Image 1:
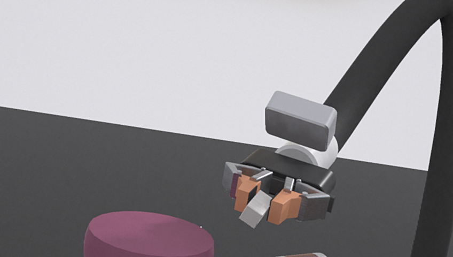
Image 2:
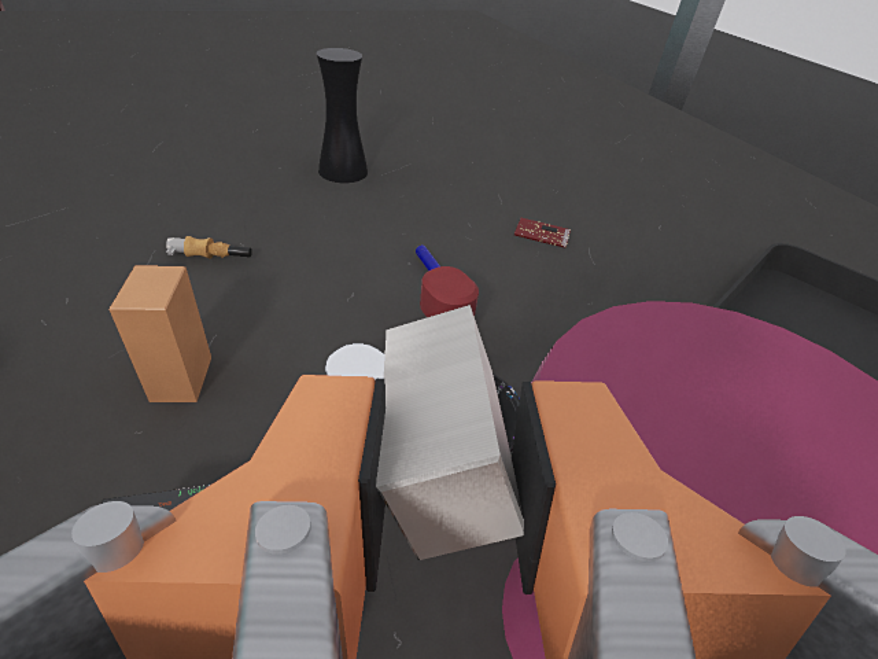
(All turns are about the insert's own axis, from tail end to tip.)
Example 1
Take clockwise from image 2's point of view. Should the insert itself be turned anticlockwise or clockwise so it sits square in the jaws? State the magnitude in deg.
19° clockwise
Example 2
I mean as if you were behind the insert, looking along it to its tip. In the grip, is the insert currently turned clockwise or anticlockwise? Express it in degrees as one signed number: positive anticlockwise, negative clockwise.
19
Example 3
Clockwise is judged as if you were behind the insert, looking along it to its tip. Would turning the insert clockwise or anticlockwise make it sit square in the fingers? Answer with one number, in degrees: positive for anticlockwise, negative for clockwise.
-19
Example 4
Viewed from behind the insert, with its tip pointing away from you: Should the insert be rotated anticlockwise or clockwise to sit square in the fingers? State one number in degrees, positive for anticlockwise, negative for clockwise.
-19
